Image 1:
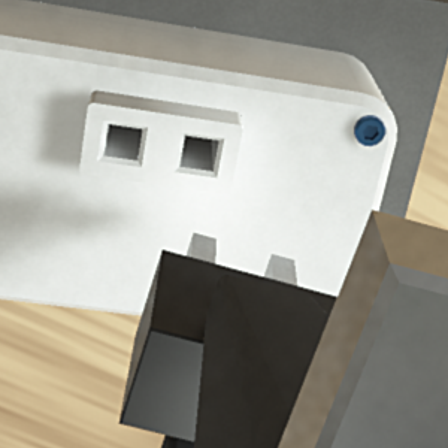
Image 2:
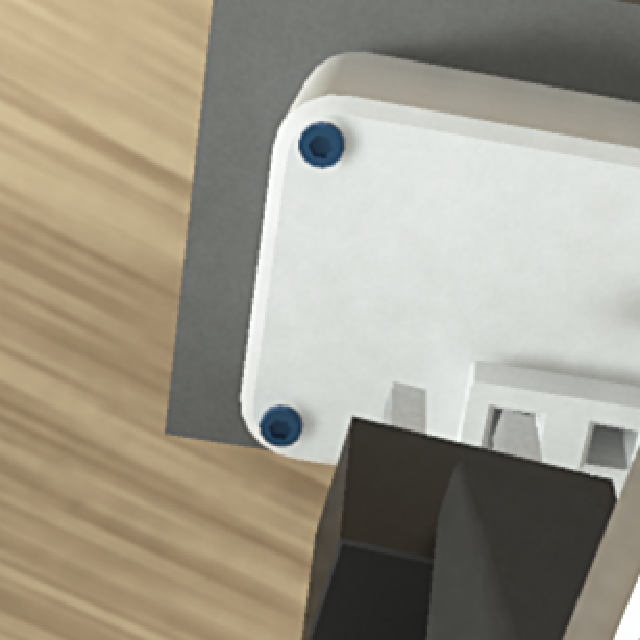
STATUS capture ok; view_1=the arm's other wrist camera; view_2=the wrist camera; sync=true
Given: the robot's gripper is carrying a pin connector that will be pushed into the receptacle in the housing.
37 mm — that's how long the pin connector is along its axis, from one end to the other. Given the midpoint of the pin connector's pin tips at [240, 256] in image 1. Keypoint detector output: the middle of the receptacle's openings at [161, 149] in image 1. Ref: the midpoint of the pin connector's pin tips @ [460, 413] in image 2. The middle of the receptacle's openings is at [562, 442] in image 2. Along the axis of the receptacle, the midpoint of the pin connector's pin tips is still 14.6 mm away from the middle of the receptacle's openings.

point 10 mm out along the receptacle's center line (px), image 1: [159, 175]
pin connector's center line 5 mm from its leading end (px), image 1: [240, 272]
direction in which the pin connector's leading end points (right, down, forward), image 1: [-0.04, -0.33, 0.94]
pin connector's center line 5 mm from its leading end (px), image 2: [461, 437]
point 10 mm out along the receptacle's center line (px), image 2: [566, 485]
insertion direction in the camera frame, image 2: [-0.03, -0.36, 0.93]
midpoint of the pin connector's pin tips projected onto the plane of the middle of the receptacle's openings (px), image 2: [463, 355]
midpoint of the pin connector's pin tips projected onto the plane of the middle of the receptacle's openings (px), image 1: [236, 213]

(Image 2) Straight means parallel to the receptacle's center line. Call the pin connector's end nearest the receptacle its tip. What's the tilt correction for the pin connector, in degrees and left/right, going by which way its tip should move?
3° right

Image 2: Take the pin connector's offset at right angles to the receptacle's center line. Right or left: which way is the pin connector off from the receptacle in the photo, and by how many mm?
Left, 11 mm

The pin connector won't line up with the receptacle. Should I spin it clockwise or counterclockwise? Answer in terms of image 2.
Spin it 7° counterclockwise.

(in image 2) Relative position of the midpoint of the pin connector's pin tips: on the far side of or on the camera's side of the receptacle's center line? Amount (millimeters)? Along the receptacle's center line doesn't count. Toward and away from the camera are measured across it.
camera's side, 12 mm

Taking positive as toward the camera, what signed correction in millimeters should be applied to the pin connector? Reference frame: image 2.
-12 mm

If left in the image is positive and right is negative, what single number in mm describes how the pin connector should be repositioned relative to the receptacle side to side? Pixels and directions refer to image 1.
+12 mm

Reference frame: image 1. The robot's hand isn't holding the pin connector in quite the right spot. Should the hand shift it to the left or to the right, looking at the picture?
It should shift it to the left.
